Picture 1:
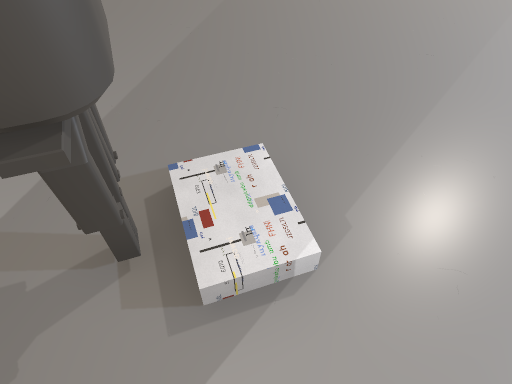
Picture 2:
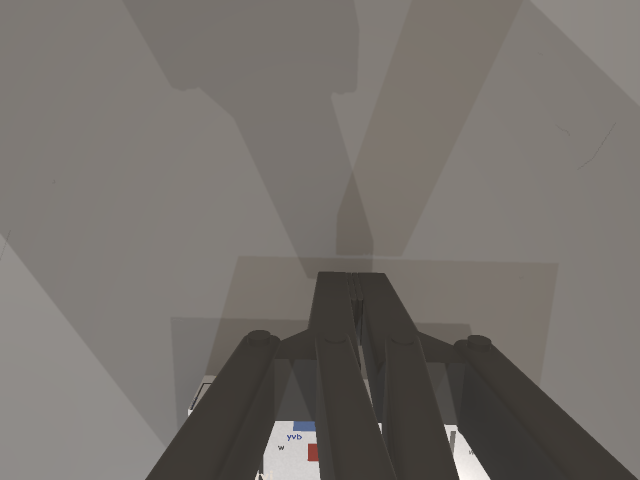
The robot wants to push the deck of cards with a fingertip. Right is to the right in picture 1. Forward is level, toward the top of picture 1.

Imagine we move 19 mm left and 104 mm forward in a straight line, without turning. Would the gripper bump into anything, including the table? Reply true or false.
false
